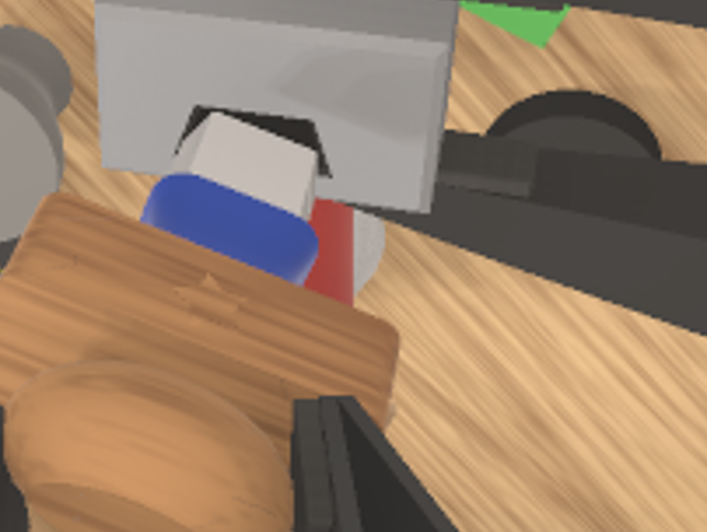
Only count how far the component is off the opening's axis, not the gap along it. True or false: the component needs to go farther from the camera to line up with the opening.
True
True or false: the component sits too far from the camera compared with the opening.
False
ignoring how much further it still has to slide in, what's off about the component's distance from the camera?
it's too close
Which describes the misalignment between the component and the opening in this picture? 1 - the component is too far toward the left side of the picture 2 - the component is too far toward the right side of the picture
2
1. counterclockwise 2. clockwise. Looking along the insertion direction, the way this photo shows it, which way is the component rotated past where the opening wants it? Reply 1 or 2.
2
